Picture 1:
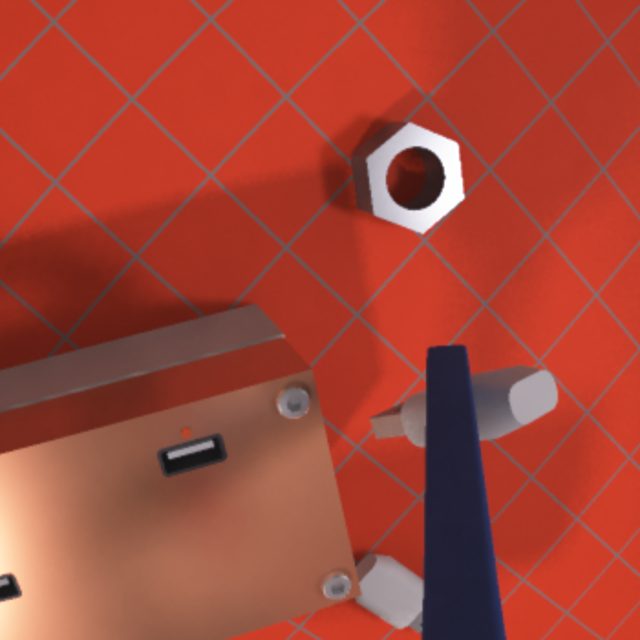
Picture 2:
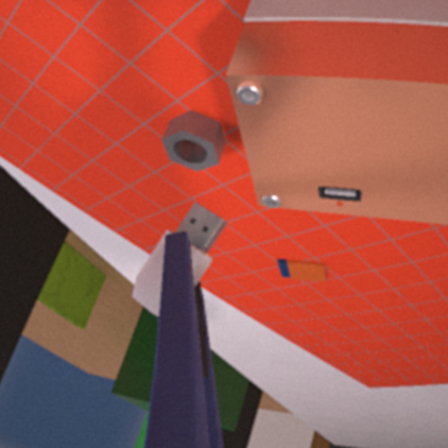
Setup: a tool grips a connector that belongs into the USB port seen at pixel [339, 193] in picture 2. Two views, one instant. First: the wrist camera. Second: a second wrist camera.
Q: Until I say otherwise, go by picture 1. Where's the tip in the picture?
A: [393, 418]
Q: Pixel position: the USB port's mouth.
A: [192, 455]
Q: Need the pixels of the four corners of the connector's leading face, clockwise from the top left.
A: [368, 417], [410, 398], [417, 419], [375, 439]
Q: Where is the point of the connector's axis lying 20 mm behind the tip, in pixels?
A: [464, 407]
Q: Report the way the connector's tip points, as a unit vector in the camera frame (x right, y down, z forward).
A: [-0.67, 0.21, 0.72]
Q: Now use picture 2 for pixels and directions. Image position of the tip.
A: [211, 212]
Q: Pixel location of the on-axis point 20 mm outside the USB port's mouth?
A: [331, 249]
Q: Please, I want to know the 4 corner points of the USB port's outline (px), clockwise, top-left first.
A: [320, 187], [359, 190], [358, 200], [320, 196]
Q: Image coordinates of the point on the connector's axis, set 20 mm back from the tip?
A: [176, 263]
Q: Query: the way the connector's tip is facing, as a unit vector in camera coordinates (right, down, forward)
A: [0.55, -0.83, 0.03]
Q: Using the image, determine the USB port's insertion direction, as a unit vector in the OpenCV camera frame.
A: [0.31, -0.81, 0.51]
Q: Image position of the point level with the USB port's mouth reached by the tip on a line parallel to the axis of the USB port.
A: [220, 184]
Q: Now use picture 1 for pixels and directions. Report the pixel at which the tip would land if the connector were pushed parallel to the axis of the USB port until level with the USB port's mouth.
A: [374, 400]
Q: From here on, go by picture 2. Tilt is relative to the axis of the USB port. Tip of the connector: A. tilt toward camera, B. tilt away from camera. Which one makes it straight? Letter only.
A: B
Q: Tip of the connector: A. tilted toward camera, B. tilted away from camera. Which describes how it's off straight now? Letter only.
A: A
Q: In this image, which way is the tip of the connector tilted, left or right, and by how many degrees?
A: Right, 19 degrees
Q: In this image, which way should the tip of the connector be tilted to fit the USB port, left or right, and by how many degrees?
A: Left, 19 degrees
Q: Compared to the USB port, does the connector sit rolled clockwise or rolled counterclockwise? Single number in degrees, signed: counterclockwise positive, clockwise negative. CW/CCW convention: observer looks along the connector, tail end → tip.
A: -1
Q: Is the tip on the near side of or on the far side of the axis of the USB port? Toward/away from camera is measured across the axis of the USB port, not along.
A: Far side
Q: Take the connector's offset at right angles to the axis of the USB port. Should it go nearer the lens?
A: Yes
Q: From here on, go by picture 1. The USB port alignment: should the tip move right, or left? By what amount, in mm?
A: 39.2 mm left
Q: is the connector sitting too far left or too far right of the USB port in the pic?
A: too far right
